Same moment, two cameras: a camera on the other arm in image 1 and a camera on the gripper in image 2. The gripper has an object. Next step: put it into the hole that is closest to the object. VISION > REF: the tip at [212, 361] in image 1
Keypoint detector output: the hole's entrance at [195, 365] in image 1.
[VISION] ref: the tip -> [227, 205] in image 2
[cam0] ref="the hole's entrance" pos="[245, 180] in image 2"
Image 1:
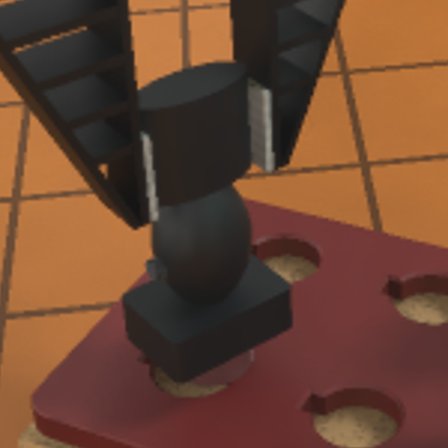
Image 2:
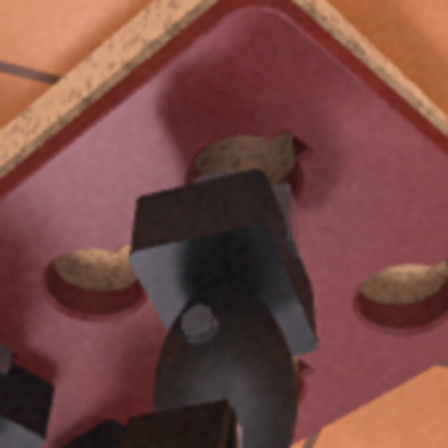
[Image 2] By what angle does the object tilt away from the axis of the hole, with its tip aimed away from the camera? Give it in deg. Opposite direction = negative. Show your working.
If it were straight, the object would be seen about 47° from end-on
It's seen about 47° from end-on
Its rear end leans 47 - 47 = 0°
Answer: 0

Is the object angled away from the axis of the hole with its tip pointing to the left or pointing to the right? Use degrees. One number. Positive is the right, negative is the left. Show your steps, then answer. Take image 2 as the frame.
Tip at [227, 205]
20 mm back along its center line: [226, 321]
If it were straight, that would be at [226, 321]
The difference has a component of 0.0 px to the right
At about 7.49 px/mm, that's 0.0 / 7.49 = 0.0 mm
Its rear end leans asin(0.0 / 20) = 0° that way
Answer: 0

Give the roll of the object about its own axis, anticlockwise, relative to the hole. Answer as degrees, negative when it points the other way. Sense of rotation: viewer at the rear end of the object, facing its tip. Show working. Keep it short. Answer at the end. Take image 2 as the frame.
Across its tip, its midline runs from [174, 217] to [281, 193]
Matched to the hole, that would run from [188, 233] to [268, 176]
So it's rolled about 27° clockwise
Answer: -27

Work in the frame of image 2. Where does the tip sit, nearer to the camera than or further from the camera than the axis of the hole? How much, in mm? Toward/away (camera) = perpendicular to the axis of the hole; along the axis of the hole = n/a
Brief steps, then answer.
Image 2: tip at [227, 205], hole at [245, 180]
Image 1: tip at [212, 361], hole at [195, 365]
Let g be the gap along the axis, d the offset away from image 2's camera, and s the offset to the right in image 2
s ≈ -2.7 mm
In image 2 it looks 3.7 mm out along the axis: 0.71 g + 0.7 d + 0.01 s = 3.7
In image 1 it looks 3.5 mm across the axis (right is positive): 0.97 d - 0.23 s = 3.5
Solving: g = 2.3 mm, d = 3.0 mm
Answer: 3.0 mm further
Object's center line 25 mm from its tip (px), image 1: [203, 258]
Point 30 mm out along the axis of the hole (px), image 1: [183, 242]
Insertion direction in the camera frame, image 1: [0.01, 0.82, 0.57]
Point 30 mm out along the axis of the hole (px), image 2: [247, 360]
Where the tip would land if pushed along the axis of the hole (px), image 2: [227, 194]
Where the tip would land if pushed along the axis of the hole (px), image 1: [213, 370]
